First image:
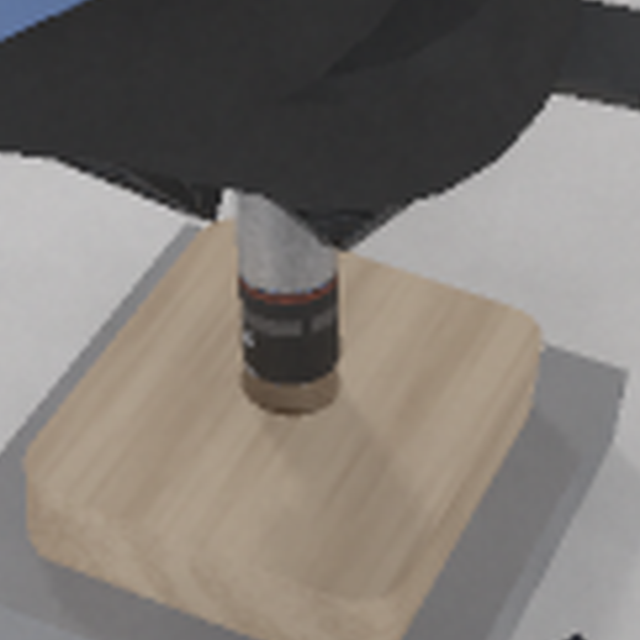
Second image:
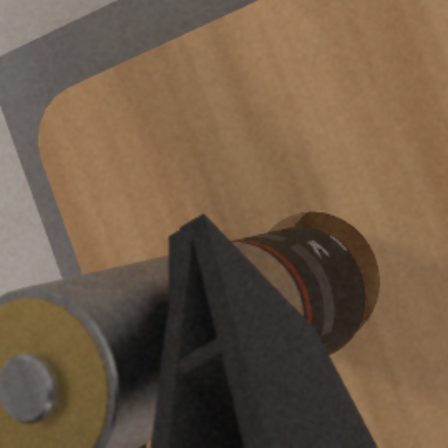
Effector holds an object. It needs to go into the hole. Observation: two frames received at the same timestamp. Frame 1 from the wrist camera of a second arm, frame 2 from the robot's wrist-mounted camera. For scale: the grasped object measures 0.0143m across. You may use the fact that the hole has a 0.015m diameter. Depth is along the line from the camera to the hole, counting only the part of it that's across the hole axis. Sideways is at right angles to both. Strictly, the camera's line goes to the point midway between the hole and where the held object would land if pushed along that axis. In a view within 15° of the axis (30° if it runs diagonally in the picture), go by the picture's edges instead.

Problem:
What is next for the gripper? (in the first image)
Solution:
Tilt the object's tail end 5° to the right and 6° nearer to the camera, pivoting on its leading end. Shift the object 0.8 mm further from the camera. Then guide it straight in.
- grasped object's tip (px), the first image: (291, 358)
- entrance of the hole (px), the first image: (290, 381)
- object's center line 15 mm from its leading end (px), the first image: (288, 273)
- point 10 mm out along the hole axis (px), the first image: (294, 331)
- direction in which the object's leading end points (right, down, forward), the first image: [0.01, 0.76, 0.65]
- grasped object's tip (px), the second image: (305, 292)
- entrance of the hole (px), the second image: (314, 278)
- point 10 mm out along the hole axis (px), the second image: (289, 292)
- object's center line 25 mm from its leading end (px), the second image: (195, 330)
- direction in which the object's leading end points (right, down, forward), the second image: [0.46, 0.03, 0.89]
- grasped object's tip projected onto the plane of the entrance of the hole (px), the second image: (318, 284)
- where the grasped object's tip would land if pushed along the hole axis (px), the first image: (289, 385)

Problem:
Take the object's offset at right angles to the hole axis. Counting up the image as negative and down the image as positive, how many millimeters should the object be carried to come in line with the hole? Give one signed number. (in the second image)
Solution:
-0.8 mm

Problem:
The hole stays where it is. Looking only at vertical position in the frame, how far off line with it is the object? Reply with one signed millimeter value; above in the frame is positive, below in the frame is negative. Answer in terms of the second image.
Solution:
-0.8 mm
